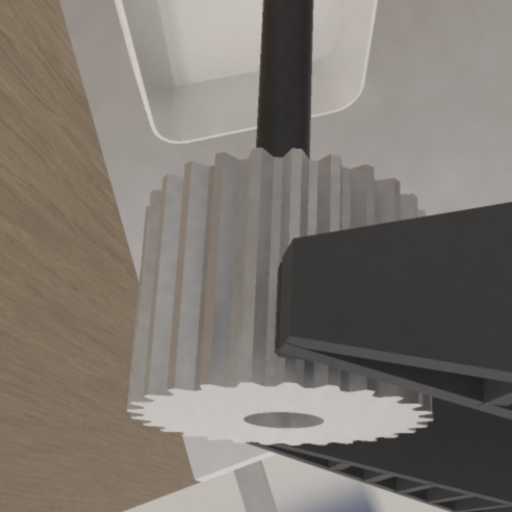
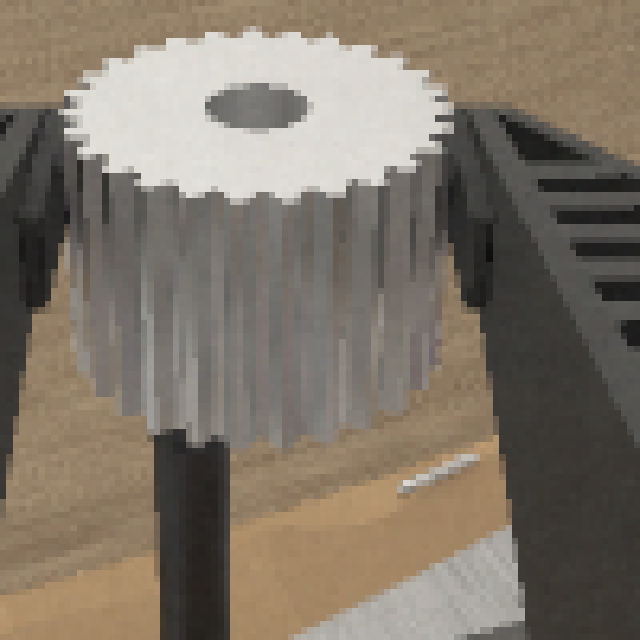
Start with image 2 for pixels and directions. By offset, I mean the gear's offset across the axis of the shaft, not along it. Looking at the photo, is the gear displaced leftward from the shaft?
No
